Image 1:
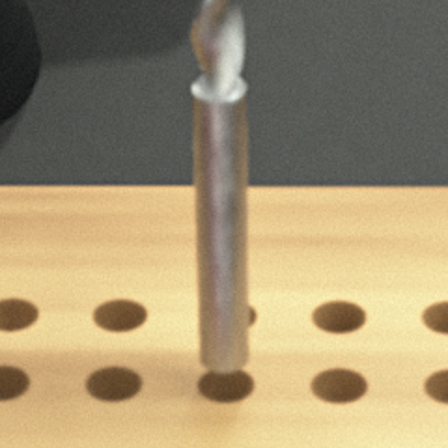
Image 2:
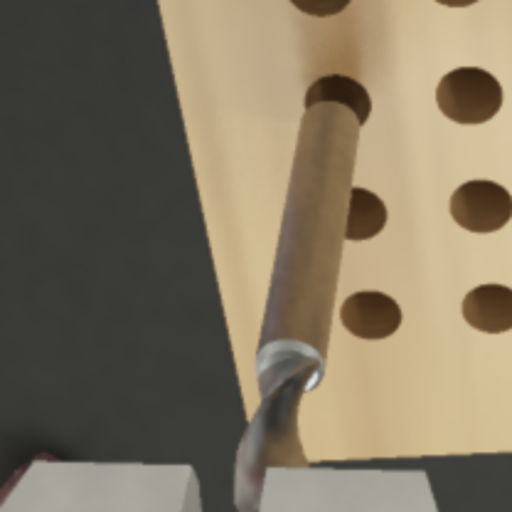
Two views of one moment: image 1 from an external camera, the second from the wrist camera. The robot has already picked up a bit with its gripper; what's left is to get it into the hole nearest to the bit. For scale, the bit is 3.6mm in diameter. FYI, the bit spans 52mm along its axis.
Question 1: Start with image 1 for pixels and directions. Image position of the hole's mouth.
(226, 385)

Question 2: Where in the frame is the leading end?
(224, 360)

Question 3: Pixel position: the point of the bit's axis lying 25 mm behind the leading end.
(218, 63)

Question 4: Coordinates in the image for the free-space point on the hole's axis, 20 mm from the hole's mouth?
(221, 153)

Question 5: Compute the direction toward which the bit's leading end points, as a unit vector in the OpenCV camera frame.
[0.04, 0.81, 0.59]

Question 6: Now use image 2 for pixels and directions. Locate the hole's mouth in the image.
(337, 104)

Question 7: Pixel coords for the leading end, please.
(330, 124)

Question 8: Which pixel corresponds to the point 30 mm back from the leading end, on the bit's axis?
(274, 456)

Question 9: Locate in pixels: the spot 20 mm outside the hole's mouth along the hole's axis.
(305, 303)

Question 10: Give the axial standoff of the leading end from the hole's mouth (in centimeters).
0.24 cm

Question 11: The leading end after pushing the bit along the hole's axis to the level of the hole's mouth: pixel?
(334, 103)

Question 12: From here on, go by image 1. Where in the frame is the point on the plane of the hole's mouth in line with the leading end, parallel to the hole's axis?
(224, 386)

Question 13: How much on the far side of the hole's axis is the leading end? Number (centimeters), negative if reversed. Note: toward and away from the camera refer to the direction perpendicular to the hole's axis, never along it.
-0.02
